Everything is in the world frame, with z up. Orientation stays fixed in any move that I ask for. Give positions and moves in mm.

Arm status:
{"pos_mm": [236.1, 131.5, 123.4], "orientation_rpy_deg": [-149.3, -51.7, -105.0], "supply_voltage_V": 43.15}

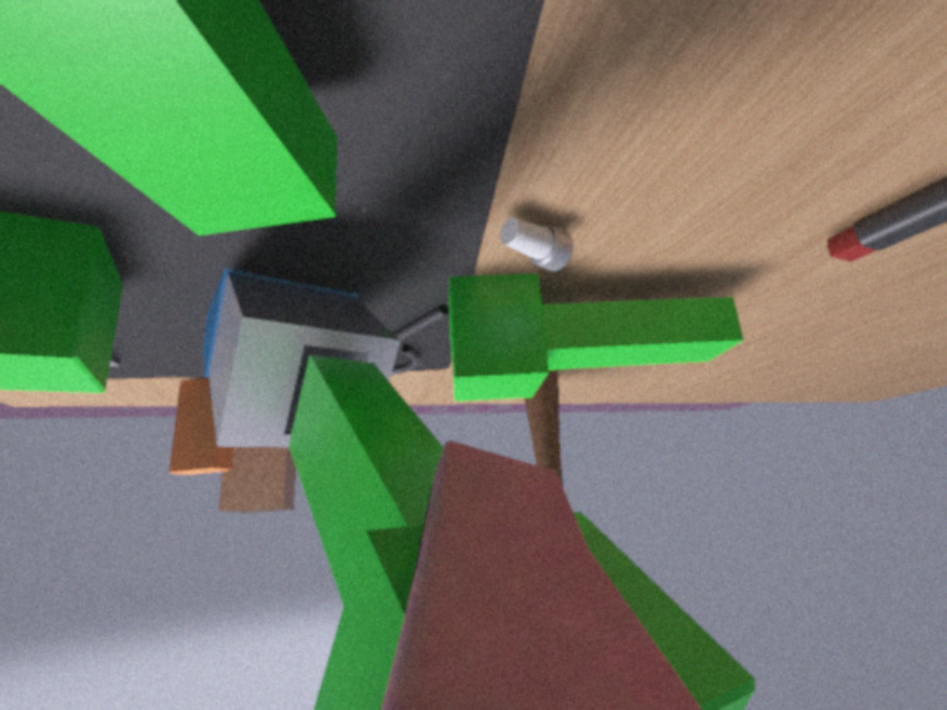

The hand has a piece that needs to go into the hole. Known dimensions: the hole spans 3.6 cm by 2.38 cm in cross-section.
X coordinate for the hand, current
236.1
